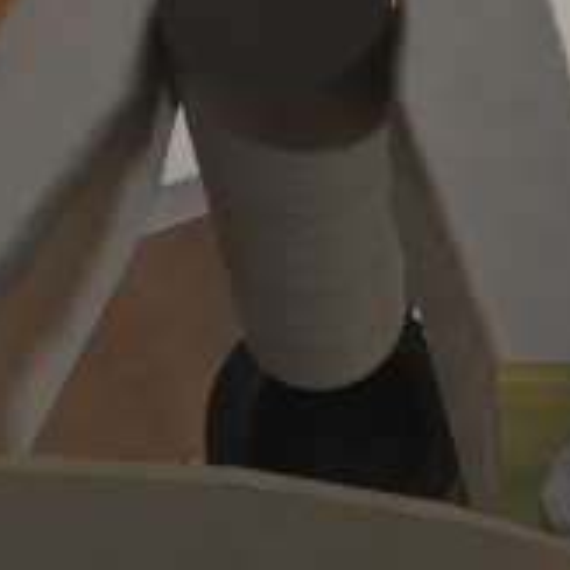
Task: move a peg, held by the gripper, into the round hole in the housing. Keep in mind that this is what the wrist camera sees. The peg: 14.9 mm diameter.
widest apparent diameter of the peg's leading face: 167 px
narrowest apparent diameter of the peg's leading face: 155 px
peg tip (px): (322, 308)
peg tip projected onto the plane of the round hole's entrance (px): (334, 389)
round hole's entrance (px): (337, 419)
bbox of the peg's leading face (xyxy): [239, 232, 405, 389]
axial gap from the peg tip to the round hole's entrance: 20.6 mm
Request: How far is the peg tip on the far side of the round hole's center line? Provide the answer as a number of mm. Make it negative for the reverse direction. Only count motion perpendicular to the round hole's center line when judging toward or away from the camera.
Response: 3.1
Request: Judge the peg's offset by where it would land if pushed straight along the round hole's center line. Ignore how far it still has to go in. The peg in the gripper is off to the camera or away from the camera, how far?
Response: Away from the camera, 3.1 mm.
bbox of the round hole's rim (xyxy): [250, 336, 423, 508]
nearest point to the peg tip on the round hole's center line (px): (325, 341)
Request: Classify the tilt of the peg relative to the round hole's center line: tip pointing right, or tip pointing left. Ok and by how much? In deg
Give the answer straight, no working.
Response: 0°
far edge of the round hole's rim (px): (325, 337)
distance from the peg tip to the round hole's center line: 3.1 mm
